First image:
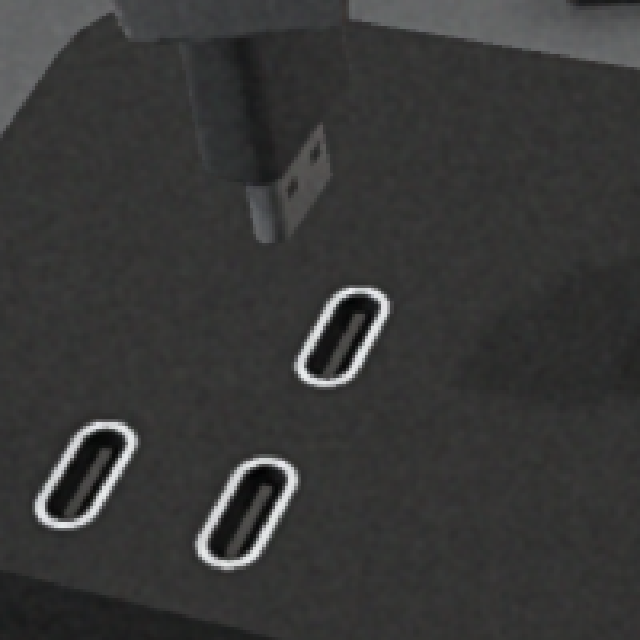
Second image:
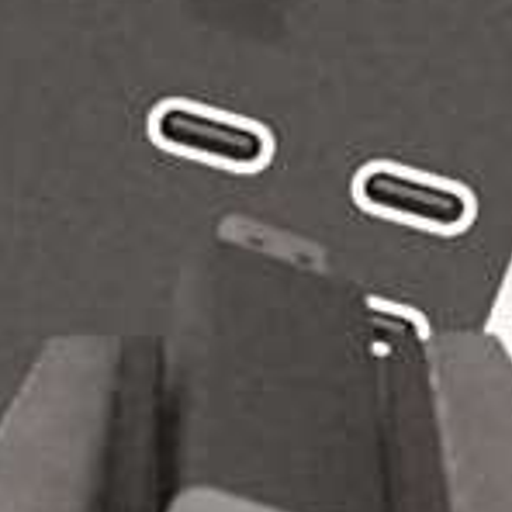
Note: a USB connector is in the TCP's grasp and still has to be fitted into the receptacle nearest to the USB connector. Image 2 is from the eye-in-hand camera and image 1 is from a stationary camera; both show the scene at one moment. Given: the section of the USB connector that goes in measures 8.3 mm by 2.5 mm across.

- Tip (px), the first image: [293, 206]
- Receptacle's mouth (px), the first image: [343, 336]
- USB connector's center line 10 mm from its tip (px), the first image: [272, 86]
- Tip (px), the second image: [273, 243]
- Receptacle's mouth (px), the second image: [210, 135]
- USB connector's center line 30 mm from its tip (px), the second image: [275, 506]
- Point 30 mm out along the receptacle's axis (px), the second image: [199, 318]
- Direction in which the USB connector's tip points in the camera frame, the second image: [-0.01, -0.25, 0.97]
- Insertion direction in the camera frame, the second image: [-0.02, -0.21, 0.98]
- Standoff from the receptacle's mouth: 1.6 cm
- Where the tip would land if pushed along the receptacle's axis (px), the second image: [271, 154]
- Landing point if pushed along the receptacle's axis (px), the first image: [316, 386]
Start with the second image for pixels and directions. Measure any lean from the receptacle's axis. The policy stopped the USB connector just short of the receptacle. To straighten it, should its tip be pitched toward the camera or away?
Its tip should be pitched away from the camera.
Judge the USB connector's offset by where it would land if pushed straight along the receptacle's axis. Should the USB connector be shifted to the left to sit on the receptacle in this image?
Yes
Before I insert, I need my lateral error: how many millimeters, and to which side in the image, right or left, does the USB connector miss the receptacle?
5 mm, right
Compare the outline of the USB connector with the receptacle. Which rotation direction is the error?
Clockwise
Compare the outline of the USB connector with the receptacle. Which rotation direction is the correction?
Counterclockwise
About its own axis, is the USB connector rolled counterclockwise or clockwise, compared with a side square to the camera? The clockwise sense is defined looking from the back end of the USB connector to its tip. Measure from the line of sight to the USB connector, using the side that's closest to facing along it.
Clockwise
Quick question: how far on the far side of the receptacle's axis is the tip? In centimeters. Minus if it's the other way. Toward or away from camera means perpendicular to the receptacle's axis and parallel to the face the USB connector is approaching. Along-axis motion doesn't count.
0.1
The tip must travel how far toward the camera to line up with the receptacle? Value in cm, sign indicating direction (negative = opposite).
0.1
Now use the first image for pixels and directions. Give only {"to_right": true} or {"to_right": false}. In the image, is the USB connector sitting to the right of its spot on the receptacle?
{"to_right": false}
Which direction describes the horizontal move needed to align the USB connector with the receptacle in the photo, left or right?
Right
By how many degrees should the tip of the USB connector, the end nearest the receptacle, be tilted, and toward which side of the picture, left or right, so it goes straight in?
2° to the left
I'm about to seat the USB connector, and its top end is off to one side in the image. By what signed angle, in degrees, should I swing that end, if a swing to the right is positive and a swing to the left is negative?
2°
